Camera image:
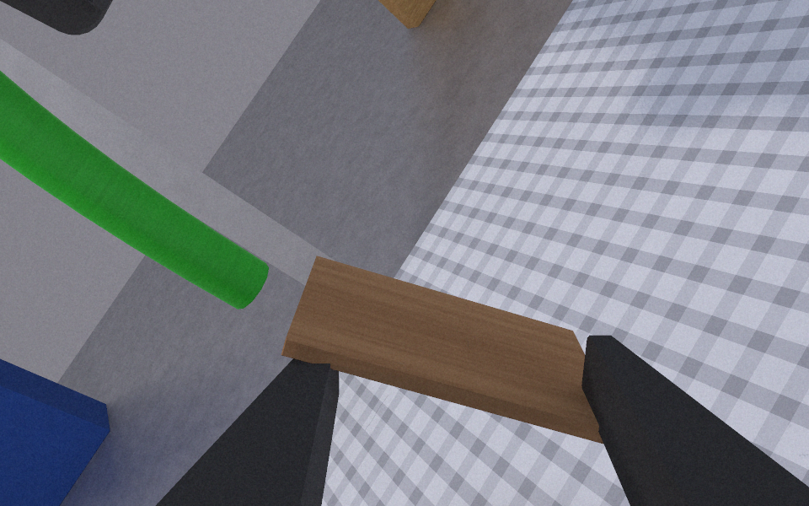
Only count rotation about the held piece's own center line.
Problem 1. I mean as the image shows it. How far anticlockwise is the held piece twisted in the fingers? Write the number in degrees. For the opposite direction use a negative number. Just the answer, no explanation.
-17
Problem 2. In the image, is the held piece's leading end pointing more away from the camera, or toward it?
away
